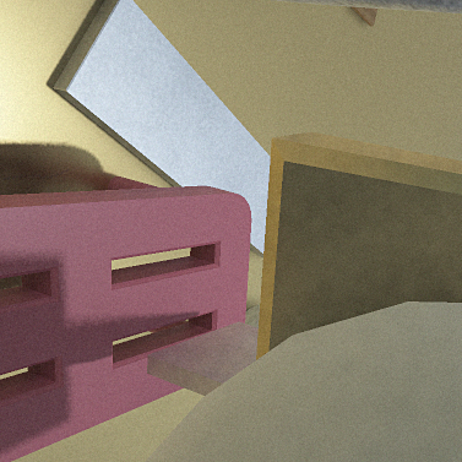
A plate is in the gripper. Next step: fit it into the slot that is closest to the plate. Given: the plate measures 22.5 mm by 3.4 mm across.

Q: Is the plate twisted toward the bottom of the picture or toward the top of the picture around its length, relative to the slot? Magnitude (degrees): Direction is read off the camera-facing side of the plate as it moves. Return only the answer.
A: 0°

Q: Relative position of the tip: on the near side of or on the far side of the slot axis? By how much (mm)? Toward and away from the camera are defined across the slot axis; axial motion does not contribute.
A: Near side, 2 mm

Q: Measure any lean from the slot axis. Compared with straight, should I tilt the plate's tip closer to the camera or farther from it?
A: Farther from the camera.

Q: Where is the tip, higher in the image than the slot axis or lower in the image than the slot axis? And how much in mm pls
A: 0 mm

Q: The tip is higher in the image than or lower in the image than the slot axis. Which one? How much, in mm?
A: 0 mm

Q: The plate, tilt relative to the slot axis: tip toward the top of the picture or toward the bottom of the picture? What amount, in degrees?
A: 0°

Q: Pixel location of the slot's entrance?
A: (169, 336)

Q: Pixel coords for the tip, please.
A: (196, 344)

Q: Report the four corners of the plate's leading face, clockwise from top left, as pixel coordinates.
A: (146, 354), (238, 321), (237, 337), (146, 373)

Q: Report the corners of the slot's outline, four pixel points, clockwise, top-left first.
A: (115, 343), (215, 312), (214, 331), (115, 364)

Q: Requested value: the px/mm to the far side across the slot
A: 3.9

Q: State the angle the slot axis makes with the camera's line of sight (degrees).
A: 49°

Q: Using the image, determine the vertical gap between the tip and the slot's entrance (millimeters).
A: 7 mm

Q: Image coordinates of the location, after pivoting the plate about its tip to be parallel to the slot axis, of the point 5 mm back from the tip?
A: (218, 352)

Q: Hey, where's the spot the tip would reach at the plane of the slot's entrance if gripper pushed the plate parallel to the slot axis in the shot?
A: (164, 333)

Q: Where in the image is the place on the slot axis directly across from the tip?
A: (201, 348)
